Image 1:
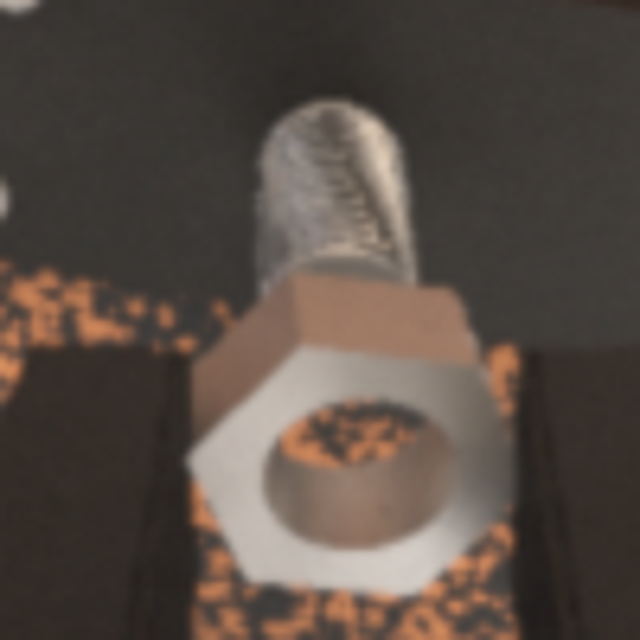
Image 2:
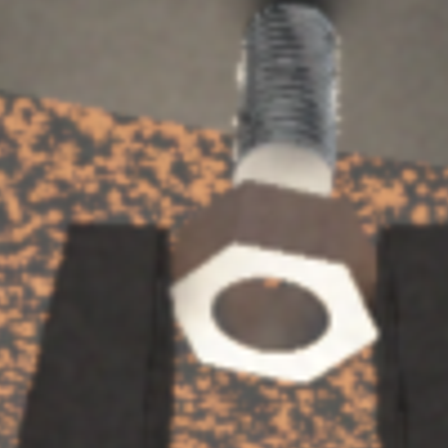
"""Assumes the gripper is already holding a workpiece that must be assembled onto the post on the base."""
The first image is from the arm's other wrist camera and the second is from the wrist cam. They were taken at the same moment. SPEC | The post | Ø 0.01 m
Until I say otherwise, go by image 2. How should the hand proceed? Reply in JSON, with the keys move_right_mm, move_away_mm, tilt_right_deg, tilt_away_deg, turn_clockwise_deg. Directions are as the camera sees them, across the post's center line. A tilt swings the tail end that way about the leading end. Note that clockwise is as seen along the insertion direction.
{"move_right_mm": 0.0, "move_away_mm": 0.1, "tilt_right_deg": 4, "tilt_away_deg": 0, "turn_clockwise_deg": 0}
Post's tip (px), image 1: [339, 315]
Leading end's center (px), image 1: [344, 394]
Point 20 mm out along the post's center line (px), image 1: [350, 501]
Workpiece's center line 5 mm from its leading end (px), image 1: [353, 442]
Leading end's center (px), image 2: [280, 247]
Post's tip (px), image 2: [283, 180]
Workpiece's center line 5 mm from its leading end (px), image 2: [274, 287]
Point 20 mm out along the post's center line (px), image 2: [276, 337]
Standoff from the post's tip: 9 mm
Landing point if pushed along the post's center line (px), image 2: [283, 179]
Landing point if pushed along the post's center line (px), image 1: [340, 316]

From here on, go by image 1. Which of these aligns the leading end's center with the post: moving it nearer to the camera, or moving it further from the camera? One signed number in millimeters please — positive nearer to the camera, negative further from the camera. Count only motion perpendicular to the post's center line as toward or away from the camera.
0
